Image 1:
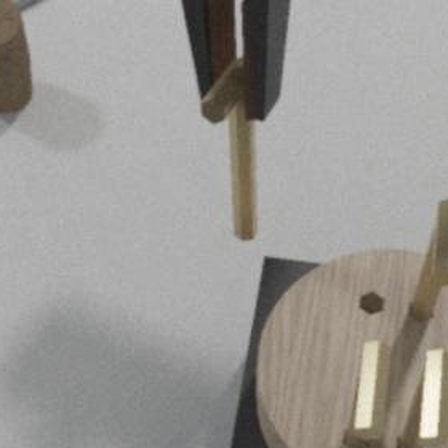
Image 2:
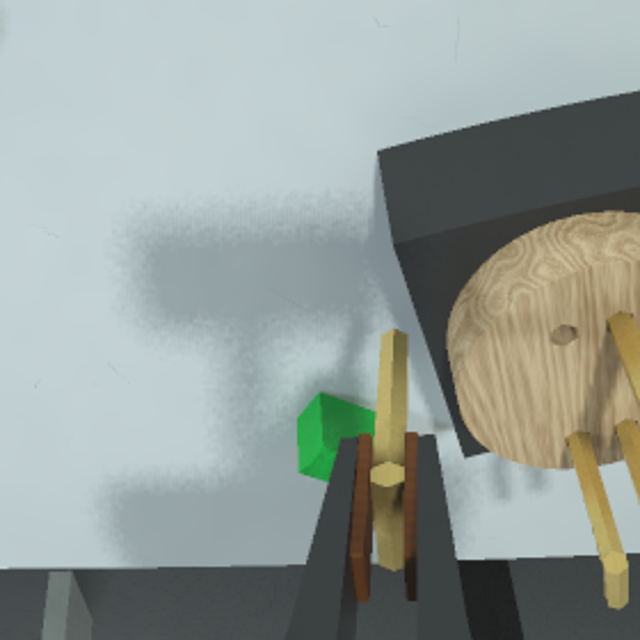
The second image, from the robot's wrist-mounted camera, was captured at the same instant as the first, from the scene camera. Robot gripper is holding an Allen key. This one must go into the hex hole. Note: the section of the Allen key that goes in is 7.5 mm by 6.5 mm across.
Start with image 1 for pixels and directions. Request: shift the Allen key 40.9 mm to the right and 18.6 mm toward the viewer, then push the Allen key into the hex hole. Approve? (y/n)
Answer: No. Swing the Allen key's tail end 3° to the right and 15° toward the viewer, pivoting on its tip. Twist it 12° anticlockwise, as seen from its tail end. Then make that move, and push it straight in.
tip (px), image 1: (245, 234)
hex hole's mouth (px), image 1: (371, 303)
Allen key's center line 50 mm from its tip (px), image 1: (240, 90)
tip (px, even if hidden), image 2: (394, 340)
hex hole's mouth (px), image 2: (564, 336)
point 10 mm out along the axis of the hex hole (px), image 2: (573, 363)
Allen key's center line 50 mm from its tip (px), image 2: (389, 473)
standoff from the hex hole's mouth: 3.4 mm
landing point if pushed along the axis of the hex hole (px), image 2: (393, 331)
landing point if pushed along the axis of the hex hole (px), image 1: (245, 241)
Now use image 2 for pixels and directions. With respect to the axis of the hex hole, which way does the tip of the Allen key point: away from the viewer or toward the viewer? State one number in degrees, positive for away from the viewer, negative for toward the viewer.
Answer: 14
